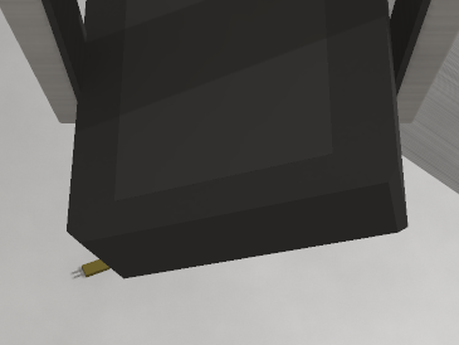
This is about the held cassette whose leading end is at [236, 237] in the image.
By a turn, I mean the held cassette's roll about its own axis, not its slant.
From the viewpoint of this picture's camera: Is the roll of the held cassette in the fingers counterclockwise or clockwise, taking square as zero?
counterclockwise
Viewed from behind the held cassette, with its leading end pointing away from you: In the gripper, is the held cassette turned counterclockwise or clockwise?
clockwise
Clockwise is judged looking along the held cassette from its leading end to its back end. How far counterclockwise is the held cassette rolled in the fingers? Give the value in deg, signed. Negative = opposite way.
20
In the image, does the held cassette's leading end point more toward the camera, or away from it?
toward
